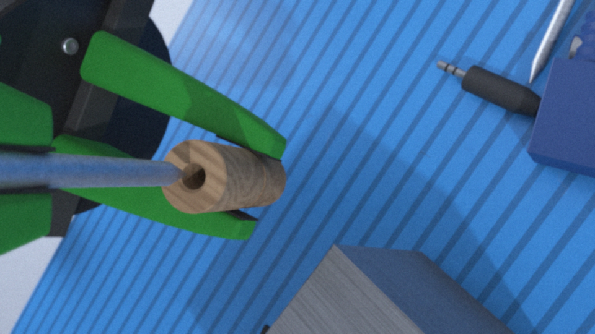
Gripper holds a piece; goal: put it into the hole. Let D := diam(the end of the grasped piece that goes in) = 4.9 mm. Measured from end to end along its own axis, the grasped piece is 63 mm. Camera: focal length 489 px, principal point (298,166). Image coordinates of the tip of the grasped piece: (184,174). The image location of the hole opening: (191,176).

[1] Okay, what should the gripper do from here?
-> It's lined up and straight, so guide it straight in.
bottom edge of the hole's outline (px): (191,189)
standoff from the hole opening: 3 mm
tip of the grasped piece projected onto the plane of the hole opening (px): (192,174)
